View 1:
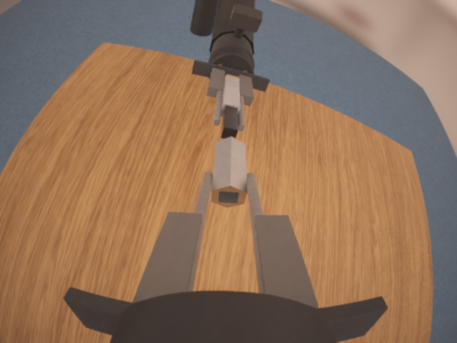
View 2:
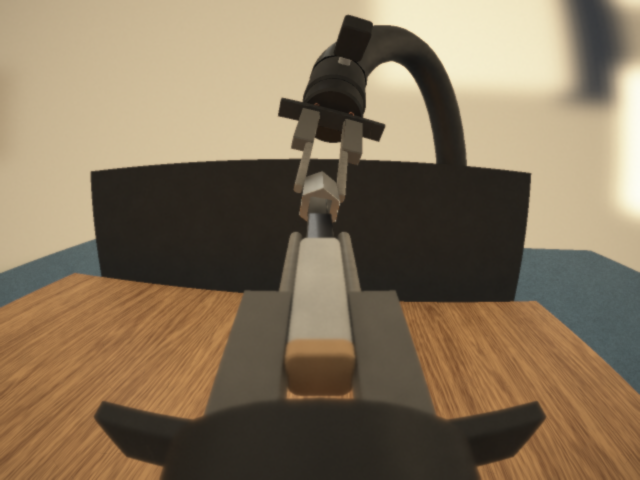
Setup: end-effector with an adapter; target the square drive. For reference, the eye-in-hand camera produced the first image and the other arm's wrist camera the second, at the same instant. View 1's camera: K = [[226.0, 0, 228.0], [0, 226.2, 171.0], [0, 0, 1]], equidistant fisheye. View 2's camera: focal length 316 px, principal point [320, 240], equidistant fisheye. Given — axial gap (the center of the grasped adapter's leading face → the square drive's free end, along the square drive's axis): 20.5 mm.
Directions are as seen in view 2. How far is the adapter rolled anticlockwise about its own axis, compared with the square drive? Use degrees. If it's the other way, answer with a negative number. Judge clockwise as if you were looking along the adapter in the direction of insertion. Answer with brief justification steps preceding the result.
Across its leading end, its midline runs from [300, 205] to [338, 211]
Matched to the square drive, that would run from [300, 208] to [338, 208]
So it's rolled about 10° anticlockwise
Answer: 10
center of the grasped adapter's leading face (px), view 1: [229, 148]
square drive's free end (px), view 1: [229, 134]
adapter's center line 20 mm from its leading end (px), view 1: [229, 167]
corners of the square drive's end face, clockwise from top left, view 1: [224, 127], [238, 130], [234, 141], [220, 138]
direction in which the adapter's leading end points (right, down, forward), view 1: [0.02, -0.76, 0.65]
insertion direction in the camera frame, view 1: [0.02, -0.75, 0.66]
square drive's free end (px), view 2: [320, 224]
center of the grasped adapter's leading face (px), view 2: [319, 208]
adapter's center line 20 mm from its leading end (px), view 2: [319, 198]
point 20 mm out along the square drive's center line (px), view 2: [320, 211]
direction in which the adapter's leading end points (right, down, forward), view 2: [0.01, 0.41, -0.91]
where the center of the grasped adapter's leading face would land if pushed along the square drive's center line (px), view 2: [319, 221]
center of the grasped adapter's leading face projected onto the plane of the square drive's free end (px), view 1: [230, 132]
